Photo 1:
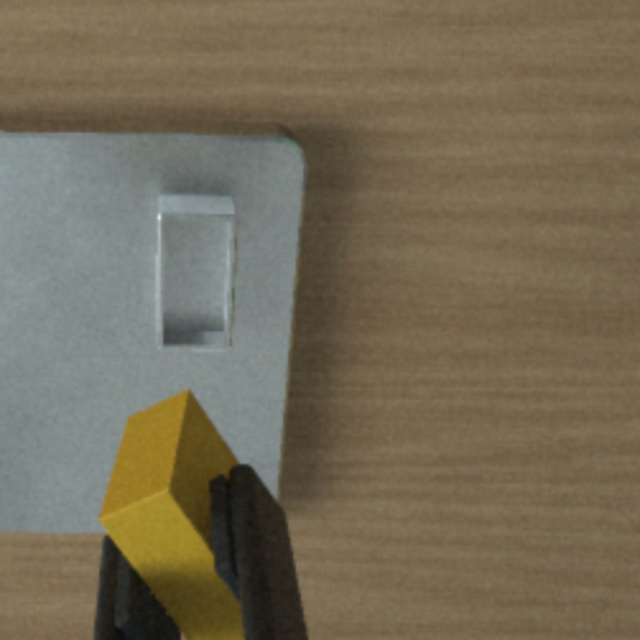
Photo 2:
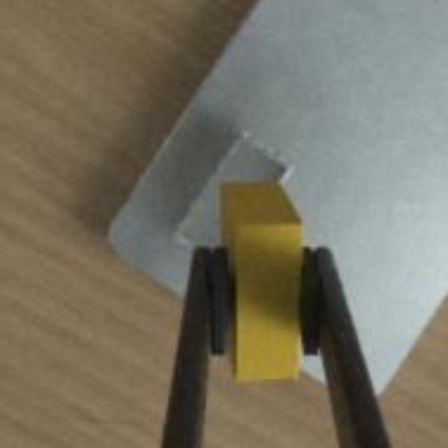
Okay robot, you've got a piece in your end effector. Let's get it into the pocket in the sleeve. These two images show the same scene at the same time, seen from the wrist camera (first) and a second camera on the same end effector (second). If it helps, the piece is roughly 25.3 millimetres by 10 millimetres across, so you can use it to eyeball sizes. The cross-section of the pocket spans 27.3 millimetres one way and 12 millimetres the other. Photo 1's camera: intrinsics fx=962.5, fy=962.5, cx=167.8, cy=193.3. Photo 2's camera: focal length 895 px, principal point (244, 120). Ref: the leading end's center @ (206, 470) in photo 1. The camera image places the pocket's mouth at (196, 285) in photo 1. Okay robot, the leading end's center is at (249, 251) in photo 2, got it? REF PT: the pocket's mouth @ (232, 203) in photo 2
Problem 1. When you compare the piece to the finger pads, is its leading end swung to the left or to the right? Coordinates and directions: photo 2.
Left
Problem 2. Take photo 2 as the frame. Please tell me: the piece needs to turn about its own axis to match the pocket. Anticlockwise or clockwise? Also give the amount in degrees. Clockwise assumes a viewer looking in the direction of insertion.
33° clockwise
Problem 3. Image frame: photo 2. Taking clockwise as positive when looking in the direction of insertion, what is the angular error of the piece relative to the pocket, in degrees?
-33°
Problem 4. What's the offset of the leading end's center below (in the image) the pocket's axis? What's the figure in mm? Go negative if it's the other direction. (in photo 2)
-0.1
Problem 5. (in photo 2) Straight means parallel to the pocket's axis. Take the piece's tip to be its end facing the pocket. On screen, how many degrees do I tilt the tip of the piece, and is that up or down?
8°, down
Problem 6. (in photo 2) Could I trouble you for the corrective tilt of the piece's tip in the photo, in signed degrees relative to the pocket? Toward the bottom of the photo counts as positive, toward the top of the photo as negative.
+8°
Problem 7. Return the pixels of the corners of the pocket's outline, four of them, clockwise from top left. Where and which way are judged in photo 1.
(165, 220), (230, 221), (225, 345), (163, 345)
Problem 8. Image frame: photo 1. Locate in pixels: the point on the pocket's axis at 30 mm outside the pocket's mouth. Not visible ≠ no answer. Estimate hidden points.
(200, 383)
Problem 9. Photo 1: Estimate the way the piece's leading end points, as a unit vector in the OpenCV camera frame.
[0.13, -0.35, 0.93]
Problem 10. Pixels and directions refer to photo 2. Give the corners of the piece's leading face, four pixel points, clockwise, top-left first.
(220, 182), (278, 180), (276, 317), (220, 319)
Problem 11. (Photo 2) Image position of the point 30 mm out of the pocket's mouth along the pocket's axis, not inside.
(242, 228)
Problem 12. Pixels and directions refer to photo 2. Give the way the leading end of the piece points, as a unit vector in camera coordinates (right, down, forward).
[-0.13, -0.22, 0.97]
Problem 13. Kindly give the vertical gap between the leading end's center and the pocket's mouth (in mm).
50.2
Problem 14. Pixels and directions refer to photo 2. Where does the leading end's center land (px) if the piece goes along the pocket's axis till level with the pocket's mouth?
(232, 203)
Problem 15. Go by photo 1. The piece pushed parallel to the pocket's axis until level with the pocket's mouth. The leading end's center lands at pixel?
(197, 284)
